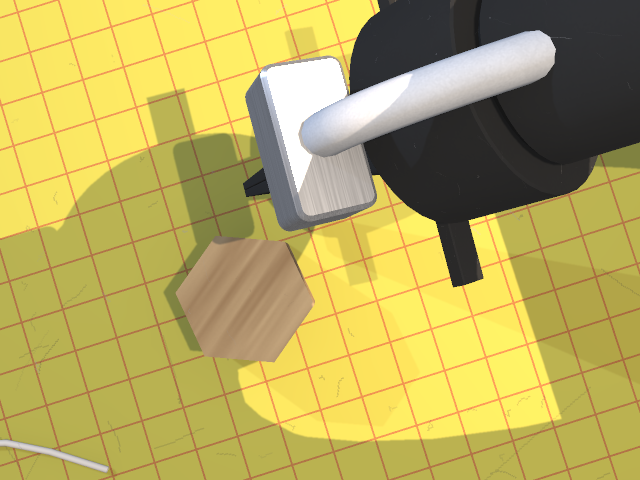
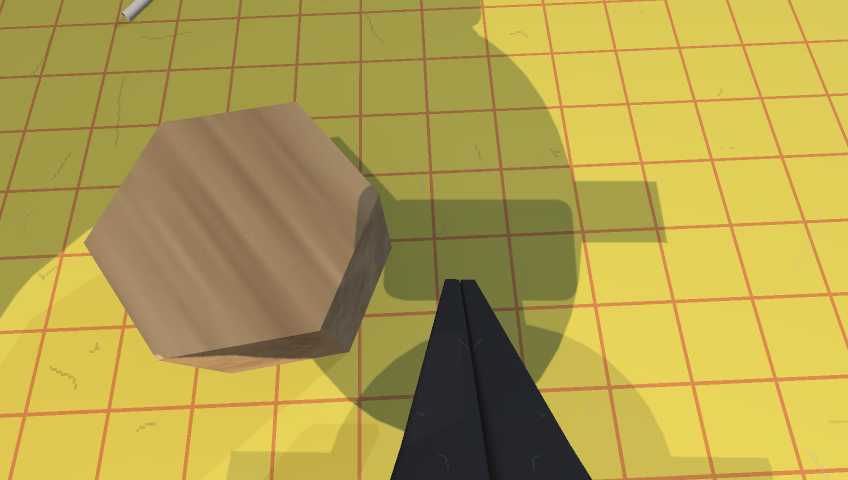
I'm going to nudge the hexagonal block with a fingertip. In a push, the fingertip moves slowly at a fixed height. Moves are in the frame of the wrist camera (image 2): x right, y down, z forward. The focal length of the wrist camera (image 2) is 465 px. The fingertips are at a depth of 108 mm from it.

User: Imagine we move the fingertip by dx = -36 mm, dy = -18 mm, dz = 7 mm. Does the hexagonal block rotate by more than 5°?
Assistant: Yes.
